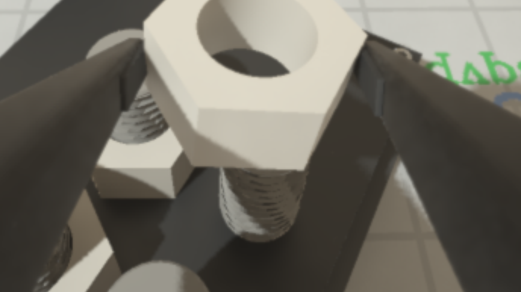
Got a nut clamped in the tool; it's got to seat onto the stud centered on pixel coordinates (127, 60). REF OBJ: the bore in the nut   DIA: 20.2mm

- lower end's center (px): [245, 90]
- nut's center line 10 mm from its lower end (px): [252, 55]
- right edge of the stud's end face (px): [168, 56]
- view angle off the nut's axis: 37°
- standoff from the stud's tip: 14.2 mm
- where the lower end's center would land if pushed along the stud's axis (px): [242, 128]
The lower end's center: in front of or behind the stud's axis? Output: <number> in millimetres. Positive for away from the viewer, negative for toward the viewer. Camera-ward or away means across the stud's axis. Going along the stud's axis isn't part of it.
-20.2
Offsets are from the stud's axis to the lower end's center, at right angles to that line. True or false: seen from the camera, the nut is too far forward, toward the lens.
True
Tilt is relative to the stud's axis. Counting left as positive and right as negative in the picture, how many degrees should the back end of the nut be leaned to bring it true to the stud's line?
5°
